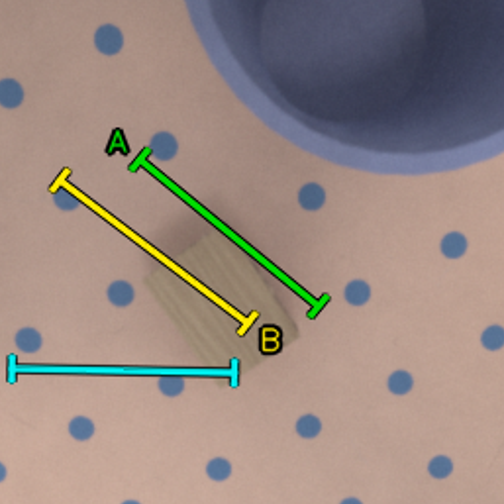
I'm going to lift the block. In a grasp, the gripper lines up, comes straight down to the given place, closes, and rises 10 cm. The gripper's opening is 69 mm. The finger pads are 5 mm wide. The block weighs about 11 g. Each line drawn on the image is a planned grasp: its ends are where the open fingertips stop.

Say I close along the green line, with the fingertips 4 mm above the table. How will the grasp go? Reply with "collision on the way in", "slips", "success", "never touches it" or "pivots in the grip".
slips
